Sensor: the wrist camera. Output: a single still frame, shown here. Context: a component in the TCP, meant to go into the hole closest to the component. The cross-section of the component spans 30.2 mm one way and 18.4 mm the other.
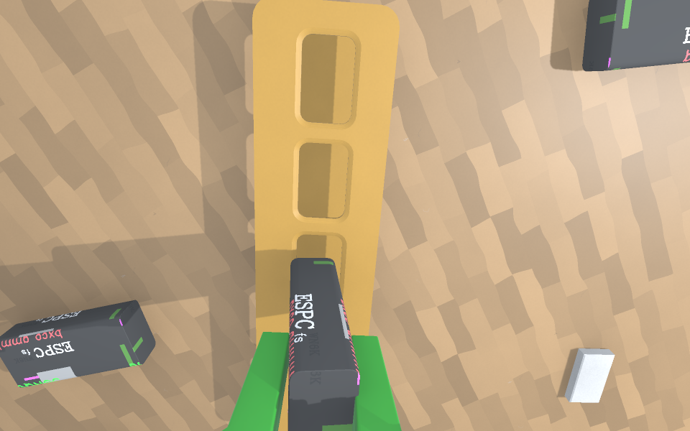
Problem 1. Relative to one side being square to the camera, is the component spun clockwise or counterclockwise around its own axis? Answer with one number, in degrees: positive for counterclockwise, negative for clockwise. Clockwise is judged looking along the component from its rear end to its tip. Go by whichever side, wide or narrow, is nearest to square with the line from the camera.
-6
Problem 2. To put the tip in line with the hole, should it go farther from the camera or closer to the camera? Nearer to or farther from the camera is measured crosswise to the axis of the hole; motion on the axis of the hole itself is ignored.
closer
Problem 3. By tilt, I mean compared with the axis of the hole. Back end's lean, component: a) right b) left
a
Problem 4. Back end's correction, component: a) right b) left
b
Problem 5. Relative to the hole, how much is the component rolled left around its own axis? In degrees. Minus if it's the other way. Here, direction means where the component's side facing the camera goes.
0
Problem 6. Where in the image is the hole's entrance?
(318, 269)
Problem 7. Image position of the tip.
(311, 289)
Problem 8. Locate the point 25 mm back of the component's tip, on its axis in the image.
(314, 325)
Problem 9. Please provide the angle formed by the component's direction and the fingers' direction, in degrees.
6
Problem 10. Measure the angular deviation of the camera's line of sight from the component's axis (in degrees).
30
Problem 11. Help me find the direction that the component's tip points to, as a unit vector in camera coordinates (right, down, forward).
[-0.12, -0.33, 0.93]
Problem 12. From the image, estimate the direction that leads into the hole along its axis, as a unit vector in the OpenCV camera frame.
[-0.03, -0.33, 0.94]
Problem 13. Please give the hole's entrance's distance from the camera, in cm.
17.5 cm
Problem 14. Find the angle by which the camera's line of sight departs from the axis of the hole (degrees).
27
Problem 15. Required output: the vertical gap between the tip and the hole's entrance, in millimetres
10.0
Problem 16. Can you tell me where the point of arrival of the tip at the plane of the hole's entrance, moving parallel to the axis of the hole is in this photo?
(313, 278)
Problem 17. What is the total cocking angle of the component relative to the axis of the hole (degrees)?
6
